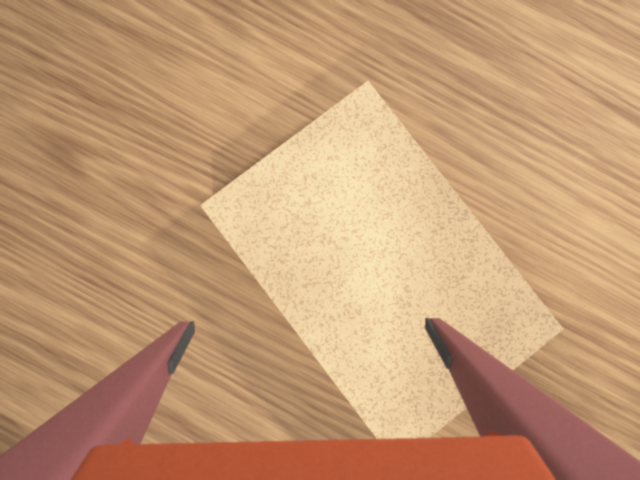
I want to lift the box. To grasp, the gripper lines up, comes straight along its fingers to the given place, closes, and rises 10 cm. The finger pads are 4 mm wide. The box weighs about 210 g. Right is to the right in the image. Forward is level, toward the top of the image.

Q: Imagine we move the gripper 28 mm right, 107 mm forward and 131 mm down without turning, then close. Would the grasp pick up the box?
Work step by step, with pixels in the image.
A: Open fingertips: (292, 135) and (411, 135)
Their height above the table: 8 mm
Way in: a finger hits the box at (289, 141).
Answer: No.

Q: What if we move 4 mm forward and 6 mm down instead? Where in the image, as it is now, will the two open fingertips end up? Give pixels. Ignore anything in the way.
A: (199, 313) and (419, 310)

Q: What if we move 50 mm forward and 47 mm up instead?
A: (146, 143) and (472, 142)
